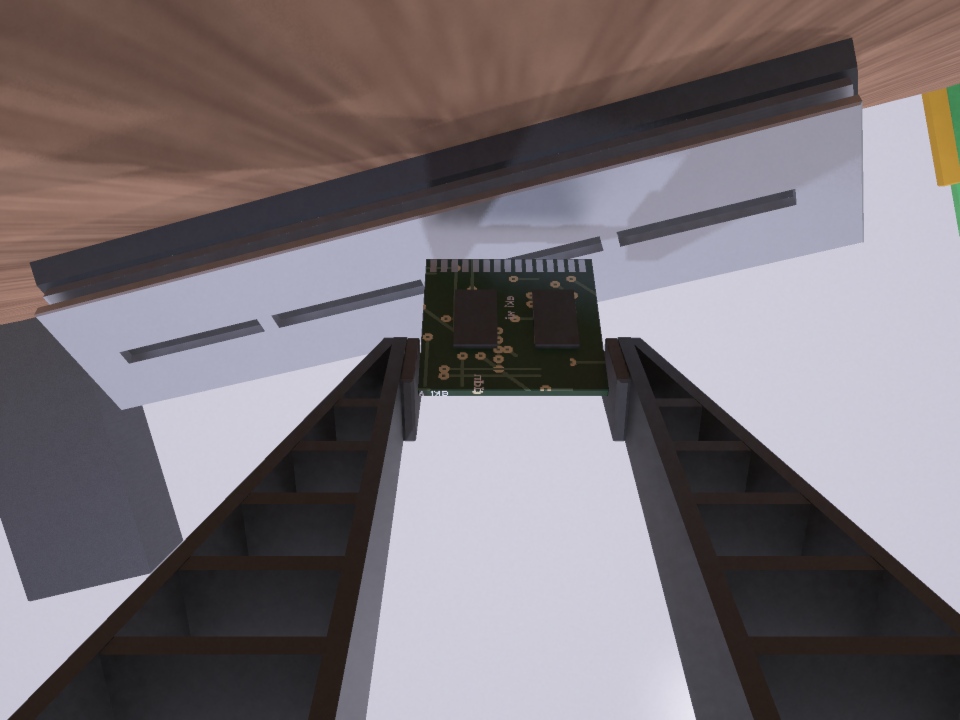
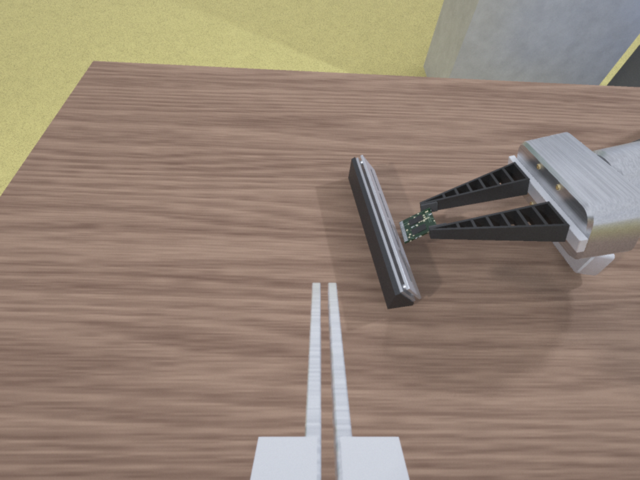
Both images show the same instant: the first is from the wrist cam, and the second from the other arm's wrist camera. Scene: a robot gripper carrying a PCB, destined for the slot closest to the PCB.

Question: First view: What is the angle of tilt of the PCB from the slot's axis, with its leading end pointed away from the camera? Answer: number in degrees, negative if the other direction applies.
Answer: 0
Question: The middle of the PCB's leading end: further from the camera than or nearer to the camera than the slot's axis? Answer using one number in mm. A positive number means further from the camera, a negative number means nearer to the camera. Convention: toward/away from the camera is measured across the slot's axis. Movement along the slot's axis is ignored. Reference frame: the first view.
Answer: -5.9
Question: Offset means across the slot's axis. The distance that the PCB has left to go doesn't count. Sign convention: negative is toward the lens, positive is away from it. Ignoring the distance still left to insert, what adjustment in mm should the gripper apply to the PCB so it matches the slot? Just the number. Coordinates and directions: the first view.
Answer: 5.9
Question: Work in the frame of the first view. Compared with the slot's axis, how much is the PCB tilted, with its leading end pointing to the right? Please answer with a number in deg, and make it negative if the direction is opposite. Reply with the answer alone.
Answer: 0
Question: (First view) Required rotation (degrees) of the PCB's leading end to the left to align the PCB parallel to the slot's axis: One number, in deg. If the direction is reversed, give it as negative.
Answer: 0
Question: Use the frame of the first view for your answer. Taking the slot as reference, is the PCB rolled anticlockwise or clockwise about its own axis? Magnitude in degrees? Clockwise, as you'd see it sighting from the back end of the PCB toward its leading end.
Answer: 17 deg clockwise
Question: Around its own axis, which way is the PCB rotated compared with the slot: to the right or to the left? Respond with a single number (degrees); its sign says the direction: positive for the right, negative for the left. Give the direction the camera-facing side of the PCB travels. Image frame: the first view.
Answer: 17
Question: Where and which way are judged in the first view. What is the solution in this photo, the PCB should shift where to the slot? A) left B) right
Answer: B
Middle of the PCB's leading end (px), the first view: [508, 261]
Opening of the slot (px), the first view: [518, 263]
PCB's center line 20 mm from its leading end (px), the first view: [511, 335]
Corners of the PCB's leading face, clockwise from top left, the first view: [426, 258], [591, 258], [590, 264], [426, 264]
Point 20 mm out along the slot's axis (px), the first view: [522, 333]
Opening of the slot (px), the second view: [394, 233]
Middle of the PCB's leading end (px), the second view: [401, 232]
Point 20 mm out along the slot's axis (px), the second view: [412, 224]
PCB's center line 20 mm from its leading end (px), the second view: [420, 223]
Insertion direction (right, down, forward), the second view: [-0.82, 0.43, 0.38]
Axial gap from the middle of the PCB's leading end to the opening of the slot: 6.3 mm
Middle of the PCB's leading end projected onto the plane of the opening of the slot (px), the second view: [396, 235]
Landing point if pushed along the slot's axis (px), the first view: [508, 240]
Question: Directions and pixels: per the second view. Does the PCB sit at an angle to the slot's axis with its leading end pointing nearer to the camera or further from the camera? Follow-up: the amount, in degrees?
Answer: 0 deg
